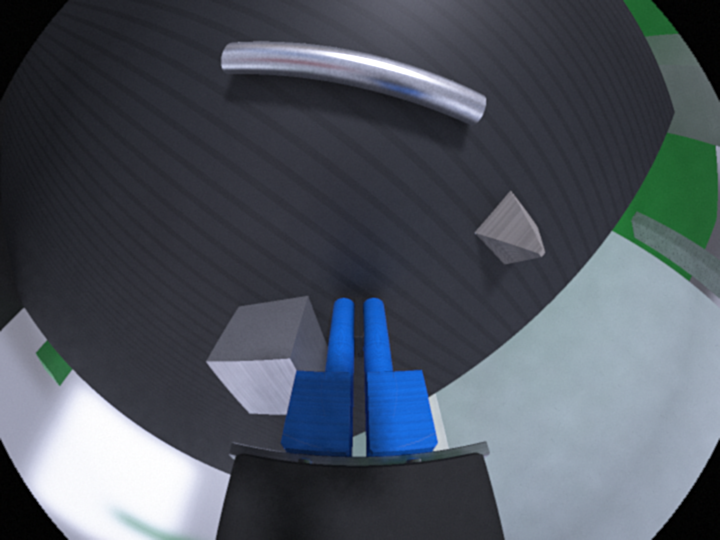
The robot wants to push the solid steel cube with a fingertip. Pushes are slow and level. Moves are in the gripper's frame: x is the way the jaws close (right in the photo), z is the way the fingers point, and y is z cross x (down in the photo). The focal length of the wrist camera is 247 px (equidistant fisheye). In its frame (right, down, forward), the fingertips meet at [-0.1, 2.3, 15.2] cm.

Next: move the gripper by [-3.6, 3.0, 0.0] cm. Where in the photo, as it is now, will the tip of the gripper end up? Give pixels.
[307, 341]

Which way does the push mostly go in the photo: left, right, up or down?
left

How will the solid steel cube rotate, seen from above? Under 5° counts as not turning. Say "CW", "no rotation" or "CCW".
CW
